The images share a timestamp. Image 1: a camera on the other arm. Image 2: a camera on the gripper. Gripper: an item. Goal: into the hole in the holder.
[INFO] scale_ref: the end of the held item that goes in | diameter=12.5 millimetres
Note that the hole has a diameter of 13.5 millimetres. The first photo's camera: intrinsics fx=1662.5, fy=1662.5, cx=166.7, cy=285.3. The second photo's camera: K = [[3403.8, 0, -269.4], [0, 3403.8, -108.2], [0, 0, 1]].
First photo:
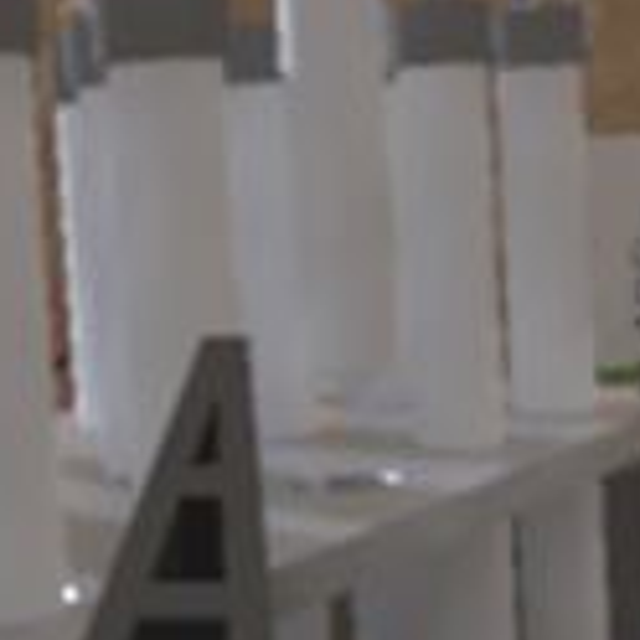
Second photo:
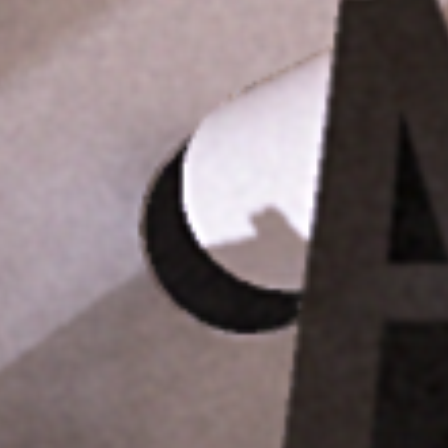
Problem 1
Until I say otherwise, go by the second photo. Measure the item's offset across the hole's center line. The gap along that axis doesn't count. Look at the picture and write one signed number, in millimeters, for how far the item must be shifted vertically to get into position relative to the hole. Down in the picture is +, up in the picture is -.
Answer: +2.0 mm
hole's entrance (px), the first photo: [343, 482]
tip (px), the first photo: [352, 386]
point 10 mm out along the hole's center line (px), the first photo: [338, 402]
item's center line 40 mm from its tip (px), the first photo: [333, 62]
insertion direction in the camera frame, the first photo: [0.07, 1.00, 0.07]
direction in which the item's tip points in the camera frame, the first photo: [0.07, 1.00, 0.07]
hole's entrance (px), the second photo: [249, 229]
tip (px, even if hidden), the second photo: [270, 189]
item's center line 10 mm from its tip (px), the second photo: [297, 181]
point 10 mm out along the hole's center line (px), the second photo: [274, 223]
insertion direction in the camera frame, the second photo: [0.00, 0.13, 0.99]
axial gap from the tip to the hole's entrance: 11.8 mm
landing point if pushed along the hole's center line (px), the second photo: [242, 197]
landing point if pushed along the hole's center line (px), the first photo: [357, 480]
